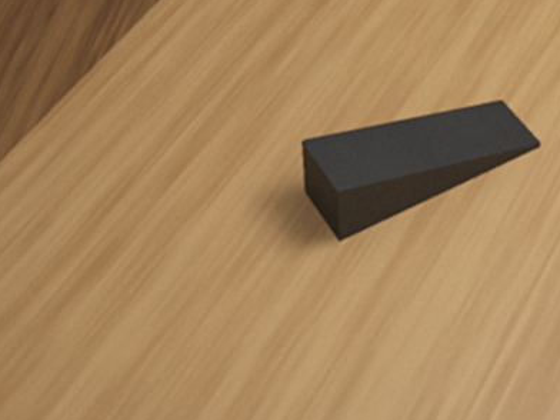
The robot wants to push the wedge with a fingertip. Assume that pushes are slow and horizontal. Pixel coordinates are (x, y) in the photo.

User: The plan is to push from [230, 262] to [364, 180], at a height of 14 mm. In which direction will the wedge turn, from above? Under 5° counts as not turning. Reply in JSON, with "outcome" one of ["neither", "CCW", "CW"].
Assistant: {"outcome": "neither"}
